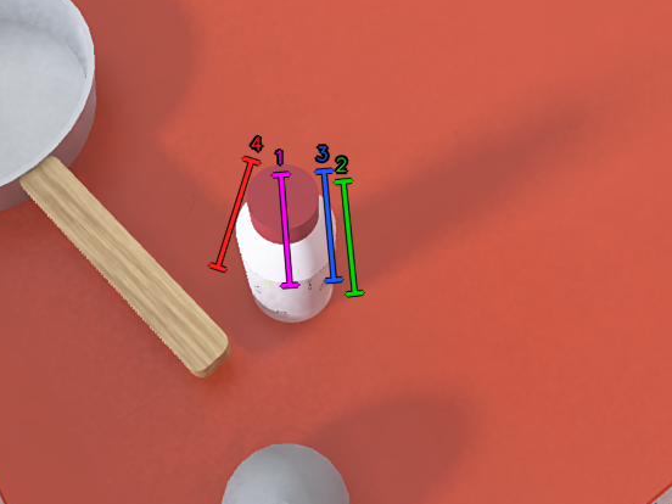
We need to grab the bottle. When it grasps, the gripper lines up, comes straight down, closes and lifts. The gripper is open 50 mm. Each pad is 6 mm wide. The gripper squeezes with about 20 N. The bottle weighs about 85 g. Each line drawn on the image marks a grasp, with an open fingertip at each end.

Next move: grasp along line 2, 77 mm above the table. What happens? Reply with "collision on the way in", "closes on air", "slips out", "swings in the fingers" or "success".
closes on air
